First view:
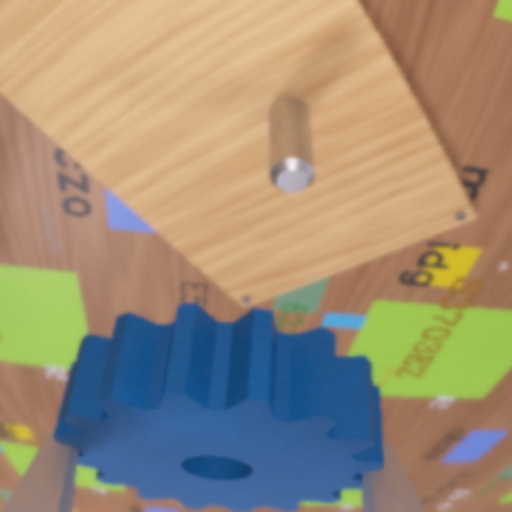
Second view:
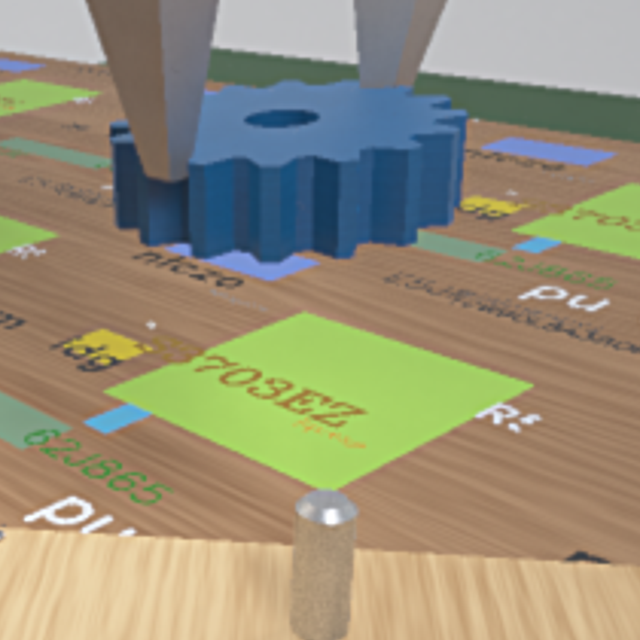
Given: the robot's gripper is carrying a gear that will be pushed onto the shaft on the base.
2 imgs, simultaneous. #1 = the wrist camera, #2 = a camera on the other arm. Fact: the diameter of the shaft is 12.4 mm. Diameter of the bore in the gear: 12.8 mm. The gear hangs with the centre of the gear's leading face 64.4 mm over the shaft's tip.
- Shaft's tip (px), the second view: (326, 499)

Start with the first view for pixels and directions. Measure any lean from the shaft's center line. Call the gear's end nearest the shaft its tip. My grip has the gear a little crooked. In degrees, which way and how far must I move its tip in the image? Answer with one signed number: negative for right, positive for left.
2°

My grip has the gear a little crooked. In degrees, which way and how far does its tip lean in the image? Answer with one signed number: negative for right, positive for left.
-2°
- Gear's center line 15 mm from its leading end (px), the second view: (281, 120)
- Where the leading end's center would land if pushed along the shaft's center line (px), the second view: (269, 521)
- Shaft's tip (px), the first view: (292, 181)
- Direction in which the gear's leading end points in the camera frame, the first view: [0.08, -0.75, 0.65]
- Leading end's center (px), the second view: (281, 205)

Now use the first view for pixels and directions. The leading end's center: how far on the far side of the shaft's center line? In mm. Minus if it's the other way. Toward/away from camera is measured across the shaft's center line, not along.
-4

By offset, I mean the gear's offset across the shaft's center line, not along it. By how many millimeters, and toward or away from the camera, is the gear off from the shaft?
4 mm toward the camera.
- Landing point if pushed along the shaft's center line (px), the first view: (237, 169)
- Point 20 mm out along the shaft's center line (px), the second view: (332, 410)
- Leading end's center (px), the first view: (224, 394)
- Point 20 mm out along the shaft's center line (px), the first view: (294, 236)
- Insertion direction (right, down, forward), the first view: [0.04, -0.76, 0.65]
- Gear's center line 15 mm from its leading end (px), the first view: (216, 466)

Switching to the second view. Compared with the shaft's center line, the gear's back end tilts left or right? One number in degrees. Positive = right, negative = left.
-1
